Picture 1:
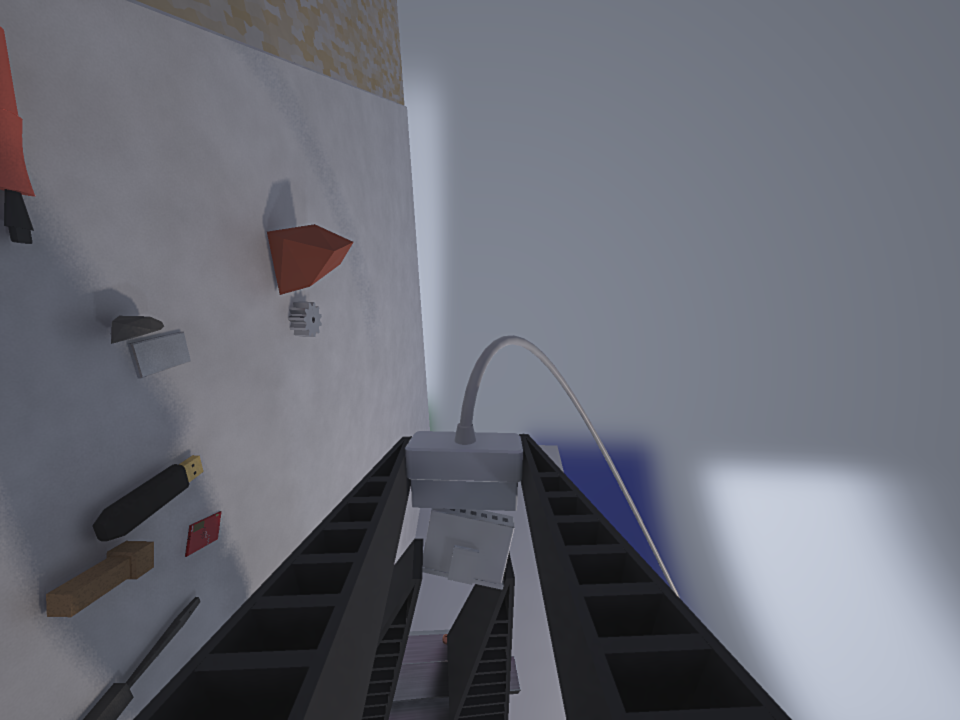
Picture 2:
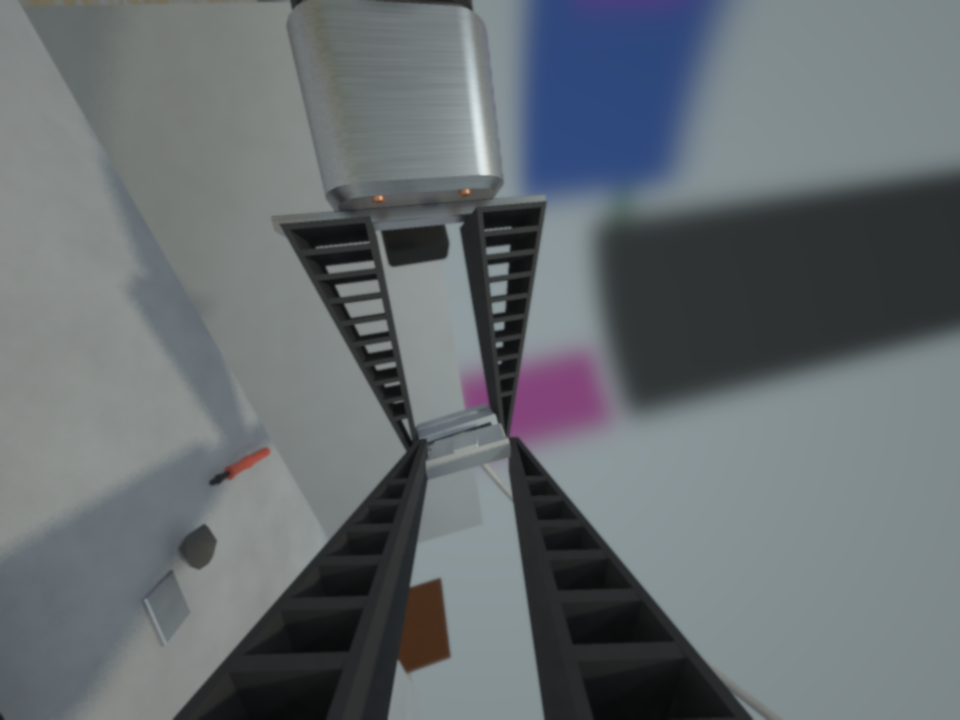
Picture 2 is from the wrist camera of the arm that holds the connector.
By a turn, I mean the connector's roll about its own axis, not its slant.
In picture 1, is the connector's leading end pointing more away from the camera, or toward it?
toward
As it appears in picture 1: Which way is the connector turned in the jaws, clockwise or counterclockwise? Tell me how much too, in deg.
clockwise, 15°
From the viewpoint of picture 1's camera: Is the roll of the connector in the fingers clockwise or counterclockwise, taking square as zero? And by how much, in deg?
clockwise, 15°
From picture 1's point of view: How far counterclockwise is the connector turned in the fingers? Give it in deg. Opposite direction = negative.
-15
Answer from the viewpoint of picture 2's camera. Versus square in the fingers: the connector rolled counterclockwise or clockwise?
counterclockwise
